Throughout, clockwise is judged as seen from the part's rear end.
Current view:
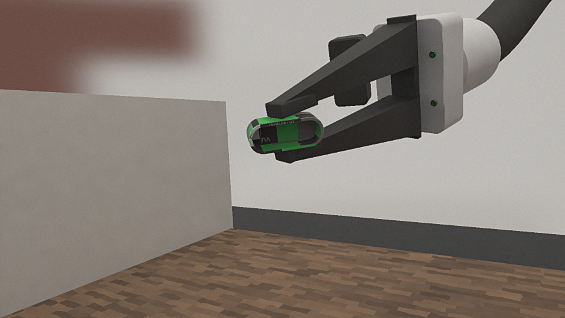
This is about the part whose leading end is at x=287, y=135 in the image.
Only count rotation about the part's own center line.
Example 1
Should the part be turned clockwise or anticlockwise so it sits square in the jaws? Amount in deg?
clockwise, 4 degrees
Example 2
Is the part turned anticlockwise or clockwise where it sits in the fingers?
anticlockwise
